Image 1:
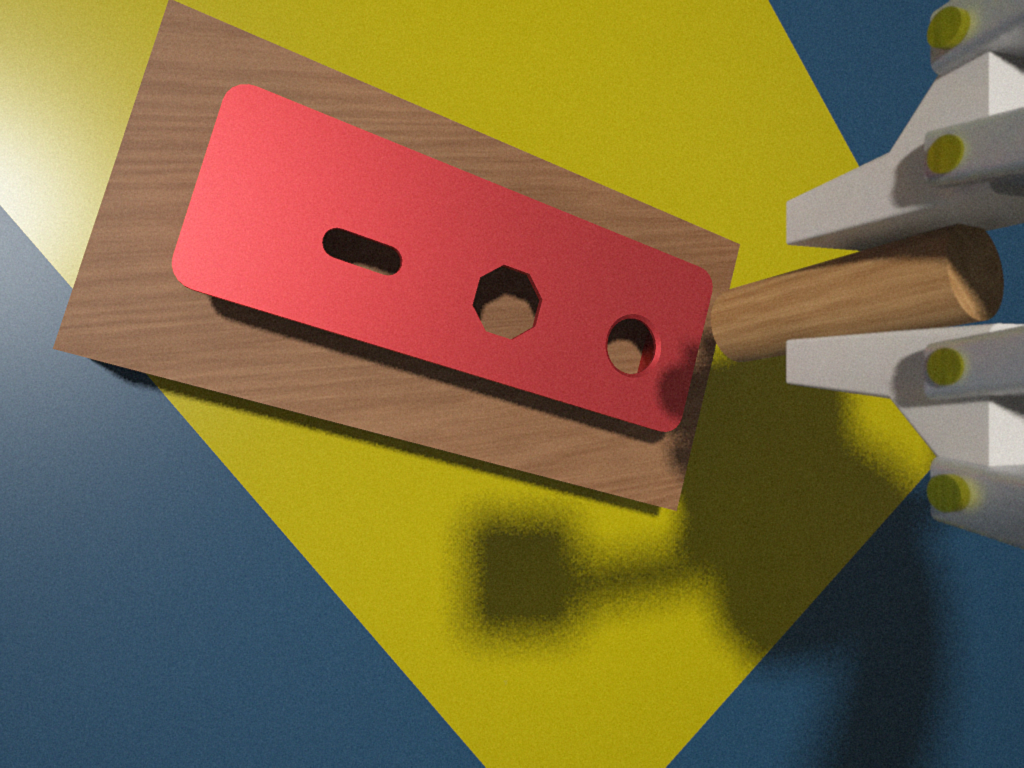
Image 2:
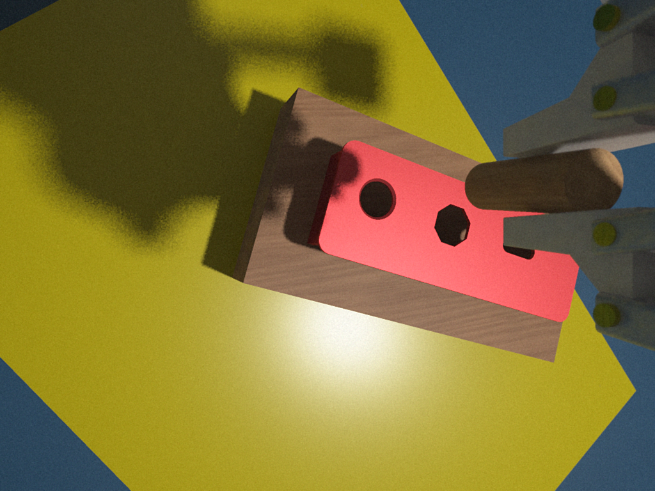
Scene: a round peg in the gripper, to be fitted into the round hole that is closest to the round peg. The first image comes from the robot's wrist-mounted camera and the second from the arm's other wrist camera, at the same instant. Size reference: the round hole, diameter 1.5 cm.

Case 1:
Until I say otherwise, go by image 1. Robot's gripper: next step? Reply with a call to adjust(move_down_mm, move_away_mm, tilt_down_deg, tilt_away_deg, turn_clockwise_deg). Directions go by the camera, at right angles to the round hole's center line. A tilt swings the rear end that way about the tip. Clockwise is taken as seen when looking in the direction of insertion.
adjust(2.1, 9.5, 5, -9, 0)
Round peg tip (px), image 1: (738, 325)
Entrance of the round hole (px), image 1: (633, 345)
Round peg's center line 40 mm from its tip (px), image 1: (950, 276)
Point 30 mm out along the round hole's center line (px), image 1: (701, 339)
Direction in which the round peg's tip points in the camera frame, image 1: [-0.49, 0.11, 0.86]
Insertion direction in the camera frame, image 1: [-0.36, 0.00, 0.93]
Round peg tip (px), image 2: (486, 186)
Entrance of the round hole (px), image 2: (377, 199)
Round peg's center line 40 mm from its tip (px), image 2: (582, 182)
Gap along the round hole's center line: 55 mm
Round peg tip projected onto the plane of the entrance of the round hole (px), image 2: (398, 202)
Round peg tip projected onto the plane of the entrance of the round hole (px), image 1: (601, 341)
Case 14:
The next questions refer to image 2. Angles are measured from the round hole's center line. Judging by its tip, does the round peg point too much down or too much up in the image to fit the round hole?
up
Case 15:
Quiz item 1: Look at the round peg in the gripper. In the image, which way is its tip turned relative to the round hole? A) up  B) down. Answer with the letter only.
A
